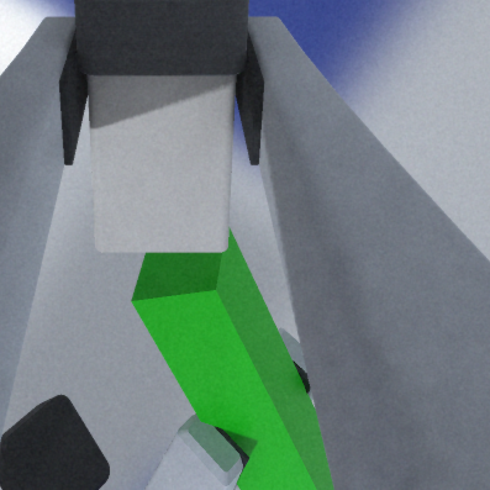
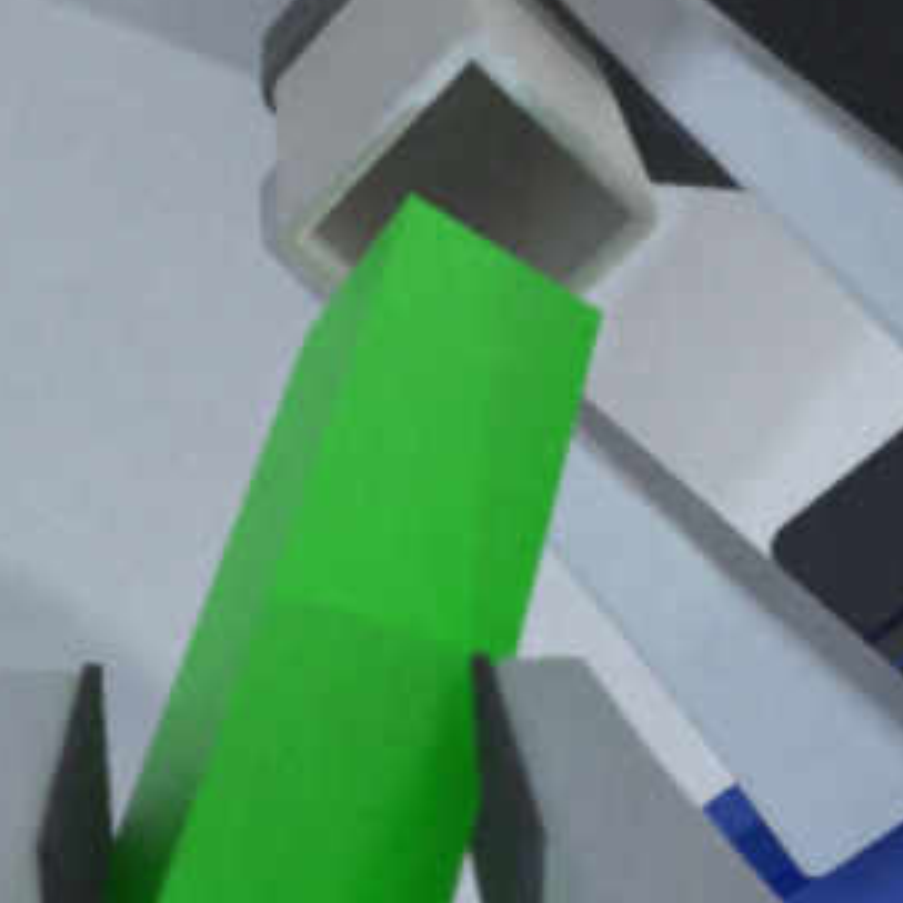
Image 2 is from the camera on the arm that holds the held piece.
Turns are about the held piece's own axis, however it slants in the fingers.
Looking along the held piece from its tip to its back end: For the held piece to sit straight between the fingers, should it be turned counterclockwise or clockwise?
clockwise

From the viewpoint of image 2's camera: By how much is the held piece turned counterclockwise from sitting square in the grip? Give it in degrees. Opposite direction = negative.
-28

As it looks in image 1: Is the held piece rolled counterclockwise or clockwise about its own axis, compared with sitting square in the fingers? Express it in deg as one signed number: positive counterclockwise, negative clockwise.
28
